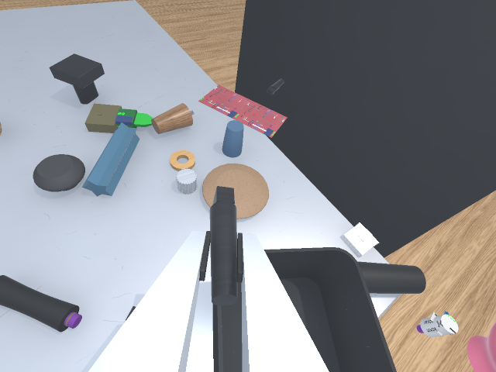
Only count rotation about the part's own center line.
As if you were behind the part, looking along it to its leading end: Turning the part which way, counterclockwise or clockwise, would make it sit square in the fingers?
counterclockwise
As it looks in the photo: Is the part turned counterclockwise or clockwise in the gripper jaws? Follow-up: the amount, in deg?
8.7° clockwise
